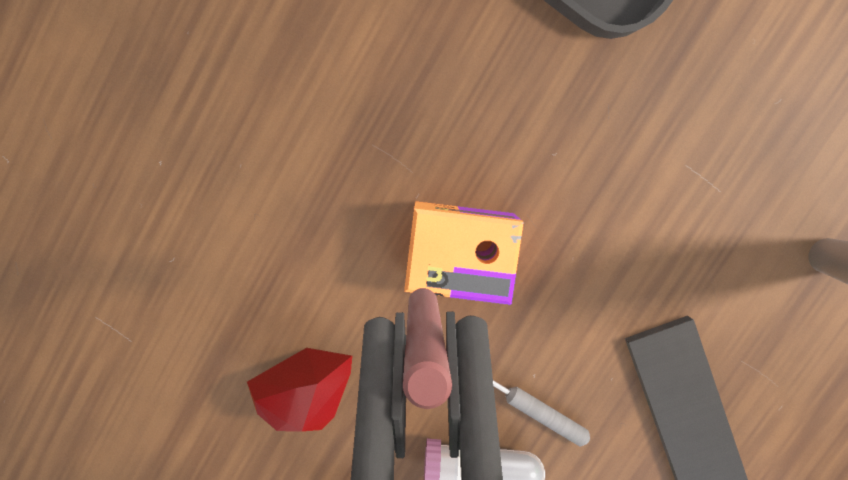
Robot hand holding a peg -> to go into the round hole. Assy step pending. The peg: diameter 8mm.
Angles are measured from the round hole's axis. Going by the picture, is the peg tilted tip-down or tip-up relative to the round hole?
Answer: tip-down
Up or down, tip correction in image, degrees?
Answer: Up 4°
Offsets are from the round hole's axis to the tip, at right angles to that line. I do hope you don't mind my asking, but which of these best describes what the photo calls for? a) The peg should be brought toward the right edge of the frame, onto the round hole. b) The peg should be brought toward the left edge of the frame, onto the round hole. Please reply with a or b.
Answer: a
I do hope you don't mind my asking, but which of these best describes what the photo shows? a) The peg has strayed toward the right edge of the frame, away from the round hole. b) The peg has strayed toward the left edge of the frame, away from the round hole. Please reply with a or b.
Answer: b
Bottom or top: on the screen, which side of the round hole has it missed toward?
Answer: bottom
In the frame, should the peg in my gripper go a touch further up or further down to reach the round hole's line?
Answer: up
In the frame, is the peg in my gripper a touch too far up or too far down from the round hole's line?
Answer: down
